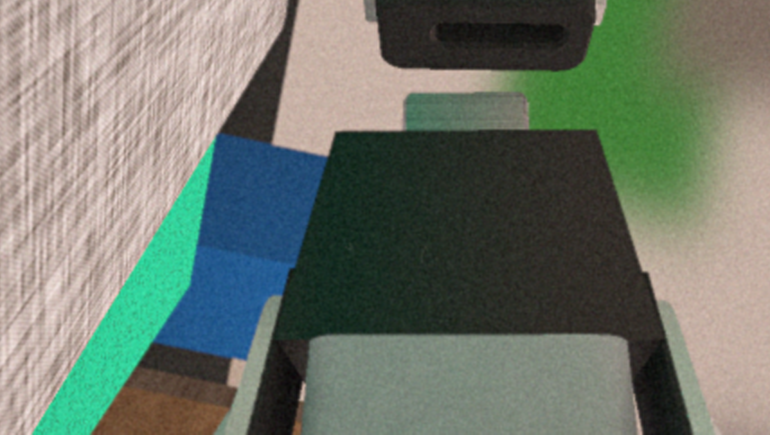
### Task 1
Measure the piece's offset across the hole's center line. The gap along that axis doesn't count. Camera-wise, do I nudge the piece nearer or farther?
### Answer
nearer
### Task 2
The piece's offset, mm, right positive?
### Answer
-6.8 mm
